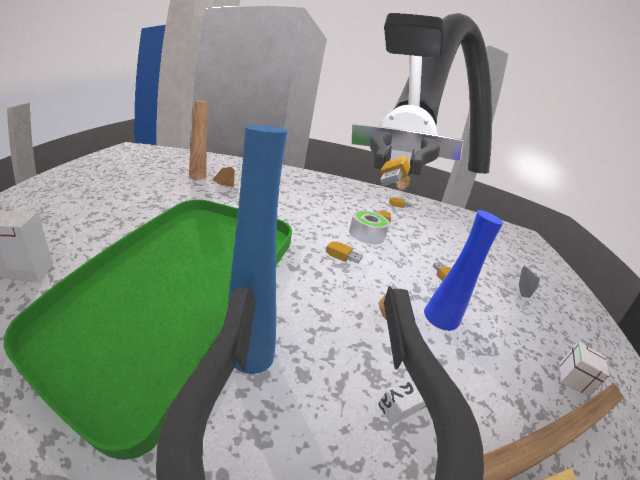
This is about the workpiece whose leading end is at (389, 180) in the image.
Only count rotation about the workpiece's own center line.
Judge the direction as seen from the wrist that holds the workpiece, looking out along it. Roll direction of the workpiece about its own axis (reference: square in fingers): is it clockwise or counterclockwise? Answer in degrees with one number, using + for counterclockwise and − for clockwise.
-28.3
